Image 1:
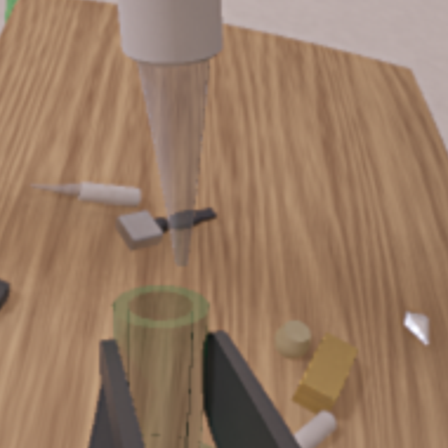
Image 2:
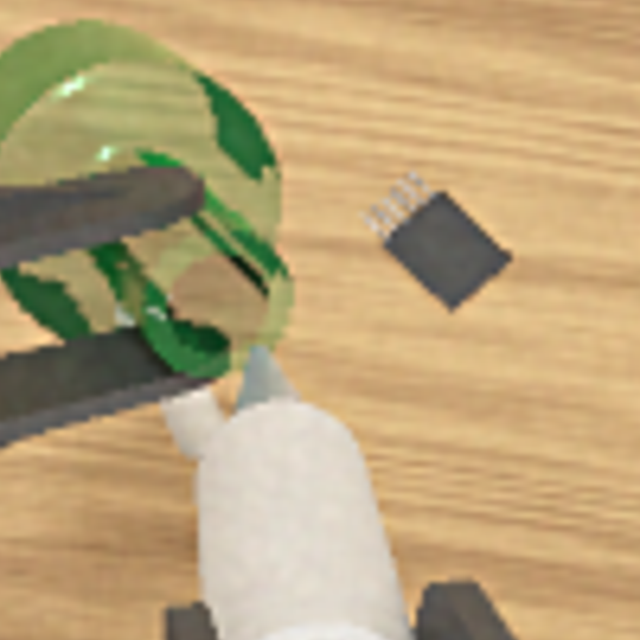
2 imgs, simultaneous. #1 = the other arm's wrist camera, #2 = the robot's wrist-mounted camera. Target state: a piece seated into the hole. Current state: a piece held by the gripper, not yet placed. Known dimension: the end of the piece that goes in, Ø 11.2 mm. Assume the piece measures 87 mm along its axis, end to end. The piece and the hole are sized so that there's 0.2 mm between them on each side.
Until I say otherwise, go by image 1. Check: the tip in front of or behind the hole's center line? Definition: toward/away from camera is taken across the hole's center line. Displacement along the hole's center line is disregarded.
behind
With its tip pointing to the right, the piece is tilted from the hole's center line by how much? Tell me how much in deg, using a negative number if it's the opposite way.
2
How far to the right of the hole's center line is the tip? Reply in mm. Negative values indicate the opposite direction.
3.6
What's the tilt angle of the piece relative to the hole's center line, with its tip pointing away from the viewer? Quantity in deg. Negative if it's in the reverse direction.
13
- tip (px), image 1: (181, 263)
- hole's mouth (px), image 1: (160, 305)
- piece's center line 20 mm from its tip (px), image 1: (178, 161)
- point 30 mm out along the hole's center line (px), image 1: (159, 137)
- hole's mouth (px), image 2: (218, 304)
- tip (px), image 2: (258, 354)
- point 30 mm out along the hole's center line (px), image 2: (297, 395)
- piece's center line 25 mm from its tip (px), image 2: (272, 429)
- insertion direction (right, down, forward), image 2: [-0.09, -0.38, 0.92]
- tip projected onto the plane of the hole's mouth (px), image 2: (242, 335)
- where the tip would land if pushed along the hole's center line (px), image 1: (181, 298)
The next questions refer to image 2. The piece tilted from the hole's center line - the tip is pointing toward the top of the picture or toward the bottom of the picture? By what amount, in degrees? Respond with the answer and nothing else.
1° down
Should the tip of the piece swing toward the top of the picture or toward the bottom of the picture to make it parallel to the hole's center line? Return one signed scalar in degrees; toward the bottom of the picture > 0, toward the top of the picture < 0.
-1
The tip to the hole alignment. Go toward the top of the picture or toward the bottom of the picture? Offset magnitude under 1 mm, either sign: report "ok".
up
